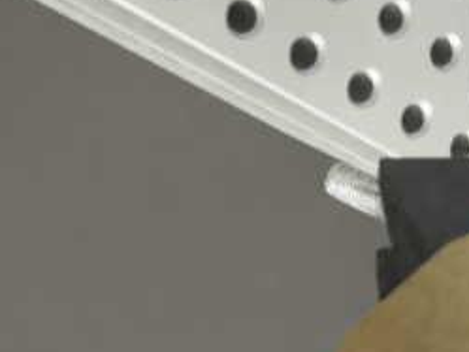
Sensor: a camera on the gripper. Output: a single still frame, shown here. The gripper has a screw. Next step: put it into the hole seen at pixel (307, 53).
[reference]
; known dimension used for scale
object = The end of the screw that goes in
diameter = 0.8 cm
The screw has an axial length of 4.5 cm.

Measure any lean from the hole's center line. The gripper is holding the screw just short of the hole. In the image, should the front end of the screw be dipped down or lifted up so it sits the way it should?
down

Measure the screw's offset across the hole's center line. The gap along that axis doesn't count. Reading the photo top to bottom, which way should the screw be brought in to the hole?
Toward the top

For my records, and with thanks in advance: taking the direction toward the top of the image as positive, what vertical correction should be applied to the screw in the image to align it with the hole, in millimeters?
+27 mm

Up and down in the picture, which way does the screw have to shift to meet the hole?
Up

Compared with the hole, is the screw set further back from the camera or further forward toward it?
Further forward

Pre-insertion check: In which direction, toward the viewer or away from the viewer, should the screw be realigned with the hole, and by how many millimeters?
Away from the viewer, 4 mm

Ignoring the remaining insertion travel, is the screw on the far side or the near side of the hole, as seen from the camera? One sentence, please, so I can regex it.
It is on the near side.
